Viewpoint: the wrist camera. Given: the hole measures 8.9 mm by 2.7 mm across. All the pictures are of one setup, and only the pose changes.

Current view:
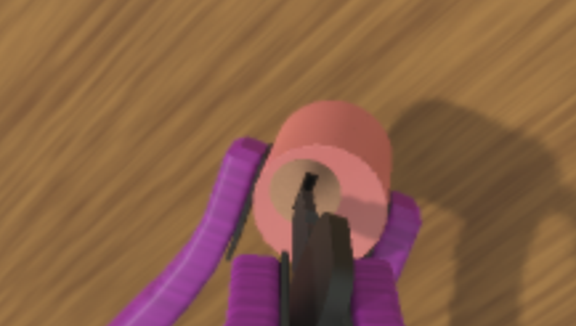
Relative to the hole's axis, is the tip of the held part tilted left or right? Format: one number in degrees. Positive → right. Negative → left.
-8.7

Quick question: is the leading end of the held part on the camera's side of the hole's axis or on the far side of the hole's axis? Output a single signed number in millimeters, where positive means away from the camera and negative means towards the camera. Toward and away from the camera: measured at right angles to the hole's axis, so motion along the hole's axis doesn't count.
0

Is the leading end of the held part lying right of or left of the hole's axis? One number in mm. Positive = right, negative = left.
0

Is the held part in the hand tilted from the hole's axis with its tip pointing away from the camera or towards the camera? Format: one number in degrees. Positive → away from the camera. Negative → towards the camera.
-1.0

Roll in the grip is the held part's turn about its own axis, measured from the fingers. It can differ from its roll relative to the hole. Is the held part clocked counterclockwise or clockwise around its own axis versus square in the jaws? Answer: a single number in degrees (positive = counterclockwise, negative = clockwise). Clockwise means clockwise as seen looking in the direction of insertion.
-17.3

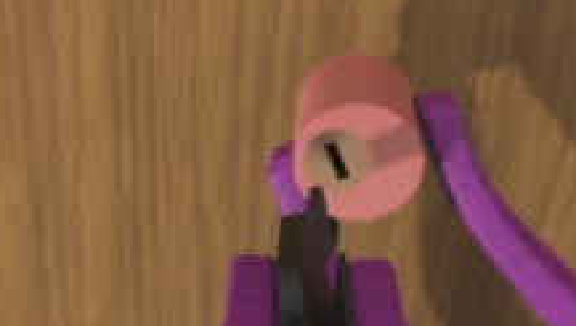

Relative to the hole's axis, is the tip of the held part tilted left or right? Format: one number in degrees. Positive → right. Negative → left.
-0.2

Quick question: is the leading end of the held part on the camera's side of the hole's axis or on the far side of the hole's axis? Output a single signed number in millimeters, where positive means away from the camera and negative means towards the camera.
2

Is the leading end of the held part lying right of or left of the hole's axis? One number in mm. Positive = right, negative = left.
-4

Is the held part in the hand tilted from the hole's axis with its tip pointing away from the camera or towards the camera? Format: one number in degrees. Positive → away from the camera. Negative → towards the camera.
0.4

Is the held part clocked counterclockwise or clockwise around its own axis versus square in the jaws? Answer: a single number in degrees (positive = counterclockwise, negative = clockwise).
18.7

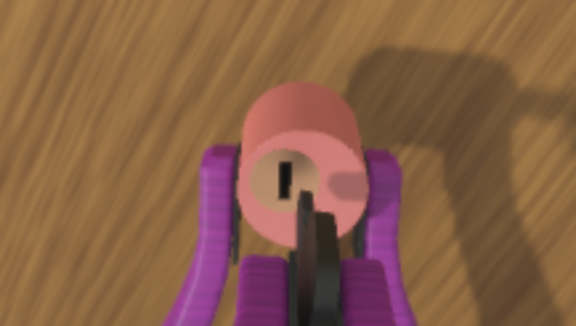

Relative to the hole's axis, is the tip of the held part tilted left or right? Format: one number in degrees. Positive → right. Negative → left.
0.0

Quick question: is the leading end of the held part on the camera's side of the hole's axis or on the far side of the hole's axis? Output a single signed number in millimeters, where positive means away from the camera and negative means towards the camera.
0

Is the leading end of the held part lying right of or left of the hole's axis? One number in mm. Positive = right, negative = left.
4

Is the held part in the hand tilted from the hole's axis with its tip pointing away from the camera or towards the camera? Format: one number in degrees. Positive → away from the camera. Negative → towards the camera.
0.0

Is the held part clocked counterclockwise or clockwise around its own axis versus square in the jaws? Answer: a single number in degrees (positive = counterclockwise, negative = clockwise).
-7.6

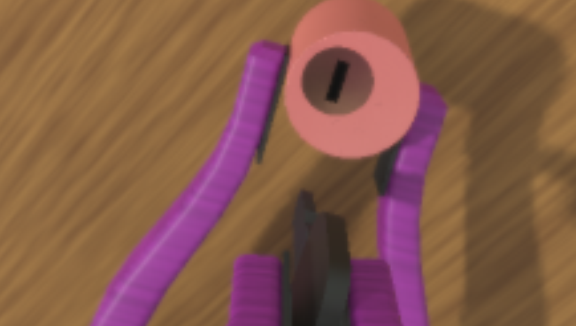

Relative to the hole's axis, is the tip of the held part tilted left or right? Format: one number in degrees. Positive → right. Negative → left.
-2.5

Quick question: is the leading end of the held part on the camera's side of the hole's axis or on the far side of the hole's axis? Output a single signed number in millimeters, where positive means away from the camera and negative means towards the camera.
20

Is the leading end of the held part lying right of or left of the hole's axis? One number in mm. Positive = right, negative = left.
-6

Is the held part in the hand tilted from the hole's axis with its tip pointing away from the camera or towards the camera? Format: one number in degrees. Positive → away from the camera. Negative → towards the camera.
-0.6

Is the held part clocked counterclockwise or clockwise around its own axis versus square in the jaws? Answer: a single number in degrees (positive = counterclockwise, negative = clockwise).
-14.9

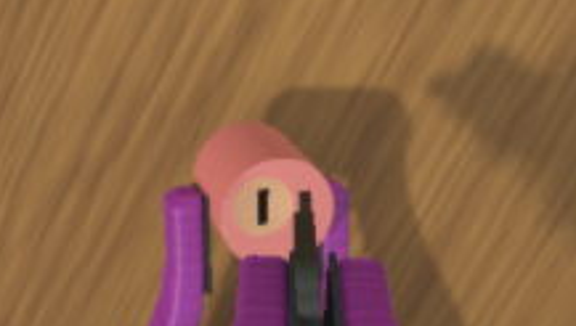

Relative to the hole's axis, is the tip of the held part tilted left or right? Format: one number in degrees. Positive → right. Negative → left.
17.1

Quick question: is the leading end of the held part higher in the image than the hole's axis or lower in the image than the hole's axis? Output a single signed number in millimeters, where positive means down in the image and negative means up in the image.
-12

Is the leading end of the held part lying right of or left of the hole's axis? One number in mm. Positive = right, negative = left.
1

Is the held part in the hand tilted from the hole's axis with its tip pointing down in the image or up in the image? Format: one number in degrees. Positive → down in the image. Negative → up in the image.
-4.7

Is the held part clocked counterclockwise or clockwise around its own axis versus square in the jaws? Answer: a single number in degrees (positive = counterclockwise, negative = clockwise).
7.3

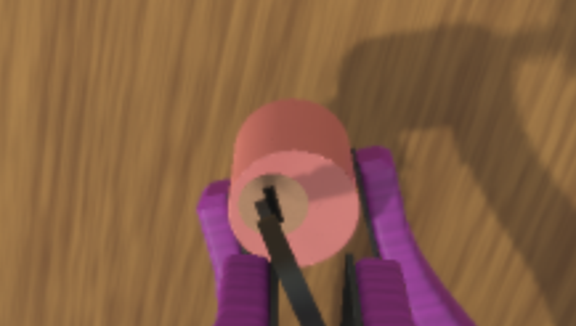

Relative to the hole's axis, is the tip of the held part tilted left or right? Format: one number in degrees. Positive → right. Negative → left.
-11.2

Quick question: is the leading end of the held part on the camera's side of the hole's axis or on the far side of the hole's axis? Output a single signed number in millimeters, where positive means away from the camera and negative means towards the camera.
-3

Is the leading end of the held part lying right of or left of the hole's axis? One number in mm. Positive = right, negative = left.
-2

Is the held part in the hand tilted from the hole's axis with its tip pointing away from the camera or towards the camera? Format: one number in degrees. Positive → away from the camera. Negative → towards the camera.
3.4

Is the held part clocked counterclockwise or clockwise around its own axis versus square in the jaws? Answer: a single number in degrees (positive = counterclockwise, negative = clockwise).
23.7

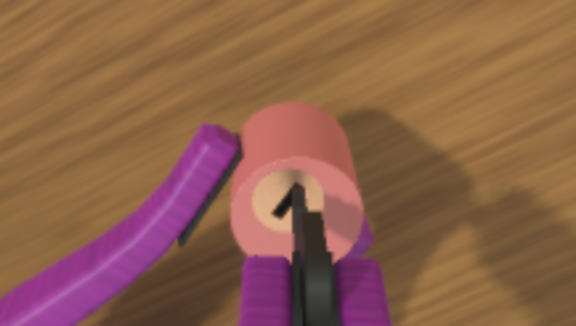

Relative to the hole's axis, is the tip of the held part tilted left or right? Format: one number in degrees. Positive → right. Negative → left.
0.0

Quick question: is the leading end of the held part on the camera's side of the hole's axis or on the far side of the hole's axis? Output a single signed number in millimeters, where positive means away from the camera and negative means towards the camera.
-3

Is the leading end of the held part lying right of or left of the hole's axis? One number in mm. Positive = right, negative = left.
2

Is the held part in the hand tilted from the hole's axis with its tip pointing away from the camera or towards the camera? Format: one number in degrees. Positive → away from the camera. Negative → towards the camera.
0.0

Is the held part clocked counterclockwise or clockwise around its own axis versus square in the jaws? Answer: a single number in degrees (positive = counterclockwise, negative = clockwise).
0.0

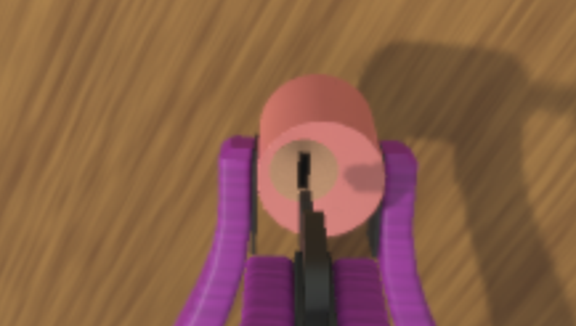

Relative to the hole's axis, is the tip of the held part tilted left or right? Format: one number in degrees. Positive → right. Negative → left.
0.0

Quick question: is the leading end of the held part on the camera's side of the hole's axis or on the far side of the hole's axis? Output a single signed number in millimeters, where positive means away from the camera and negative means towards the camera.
0

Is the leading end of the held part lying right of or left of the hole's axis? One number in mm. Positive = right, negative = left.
0

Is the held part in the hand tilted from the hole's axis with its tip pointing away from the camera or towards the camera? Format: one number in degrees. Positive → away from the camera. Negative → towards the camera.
0.0

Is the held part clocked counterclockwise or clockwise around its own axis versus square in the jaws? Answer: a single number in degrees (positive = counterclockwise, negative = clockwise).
0.0
